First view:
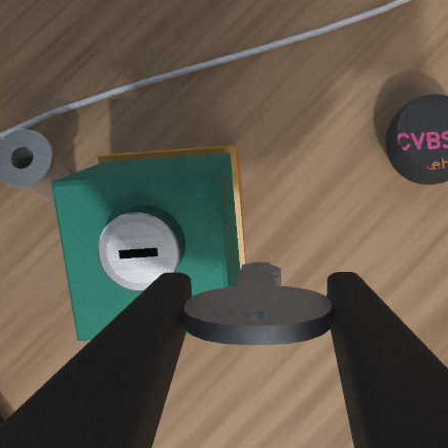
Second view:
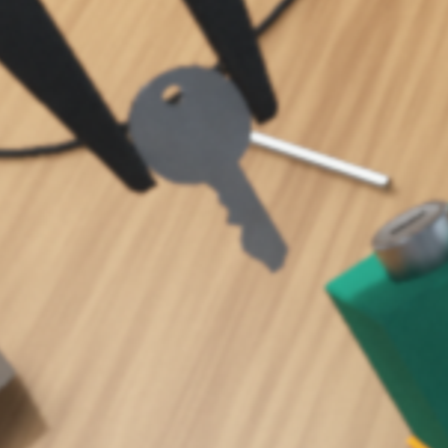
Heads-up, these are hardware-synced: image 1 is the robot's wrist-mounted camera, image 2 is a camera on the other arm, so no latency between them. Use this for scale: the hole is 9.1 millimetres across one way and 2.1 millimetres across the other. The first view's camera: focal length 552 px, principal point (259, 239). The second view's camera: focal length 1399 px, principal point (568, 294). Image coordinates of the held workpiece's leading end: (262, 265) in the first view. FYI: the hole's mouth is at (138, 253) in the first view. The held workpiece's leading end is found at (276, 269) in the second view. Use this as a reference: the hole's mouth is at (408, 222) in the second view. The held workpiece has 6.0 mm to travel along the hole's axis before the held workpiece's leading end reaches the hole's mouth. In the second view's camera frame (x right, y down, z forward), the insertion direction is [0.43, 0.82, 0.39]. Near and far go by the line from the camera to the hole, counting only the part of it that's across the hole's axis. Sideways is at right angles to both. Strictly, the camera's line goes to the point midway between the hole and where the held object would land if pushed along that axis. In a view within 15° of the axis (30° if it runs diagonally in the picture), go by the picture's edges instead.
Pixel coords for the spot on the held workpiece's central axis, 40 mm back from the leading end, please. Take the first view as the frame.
(257, 320)
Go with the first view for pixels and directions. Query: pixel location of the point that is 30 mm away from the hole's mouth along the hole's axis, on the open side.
(99, 298)
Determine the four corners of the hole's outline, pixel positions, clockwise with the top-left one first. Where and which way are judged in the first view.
(118, 250), (157, 247), (158, 256), (119, 258)
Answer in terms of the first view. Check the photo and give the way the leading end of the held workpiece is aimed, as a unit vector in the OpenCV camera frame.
[0.03, -0.16, 0.99]
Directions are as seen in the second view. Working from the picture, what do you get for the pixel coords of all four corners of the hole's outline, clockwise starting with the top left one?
(389, 233), (424, 211), (427, 212), (392, 234)
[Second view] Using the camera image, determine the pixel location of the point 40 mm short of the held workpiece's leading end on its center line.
(178, 105)
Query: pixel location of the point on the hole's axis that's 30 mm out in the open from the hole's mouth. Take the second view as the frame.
(340, 101)
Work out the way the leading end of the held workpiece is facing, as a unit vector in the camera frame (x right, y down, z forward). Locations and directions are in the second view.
[0.38, 0.80, 0.47]
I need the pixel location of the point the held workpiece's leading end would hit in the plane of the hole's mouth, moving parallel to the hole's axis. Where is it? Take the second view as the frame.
(291, 293)
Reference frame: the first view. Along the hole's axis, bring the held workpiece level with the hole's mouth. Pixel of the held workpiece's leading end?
(263, 258)
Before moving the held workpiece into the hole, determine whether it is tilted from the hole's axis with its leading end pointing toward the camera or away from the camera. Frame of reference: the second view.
Away
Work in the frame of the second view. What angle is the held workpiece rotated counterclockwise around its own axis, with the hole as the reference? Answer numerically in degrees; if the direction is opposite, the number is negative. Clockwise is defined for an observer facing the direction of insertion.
-4
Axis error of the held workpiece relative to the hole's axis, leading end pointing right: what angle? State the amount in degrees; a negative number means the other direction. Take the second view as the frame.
-1
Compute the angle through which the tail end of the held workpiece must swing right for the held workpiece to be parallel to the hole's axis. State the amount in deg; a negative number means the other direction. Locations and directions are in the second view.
-1
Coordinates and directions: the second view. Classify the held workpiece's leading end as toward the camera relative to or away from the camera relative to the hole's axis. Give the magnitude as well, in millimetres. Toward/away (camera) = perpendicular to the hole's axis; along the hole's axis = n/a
Toward, 2.0 mm
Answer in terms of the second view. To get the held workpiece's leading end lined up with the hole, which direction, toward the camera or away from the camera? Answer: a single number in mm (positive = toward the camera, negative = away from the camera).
-2.0
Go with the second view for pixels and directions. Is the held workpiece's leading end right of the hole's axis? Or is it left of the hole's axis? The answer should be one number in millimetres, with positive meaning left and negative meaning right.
28.9
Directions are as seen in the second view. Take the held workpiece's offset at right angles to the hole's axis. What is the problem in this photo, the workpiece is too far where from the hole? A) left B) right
A
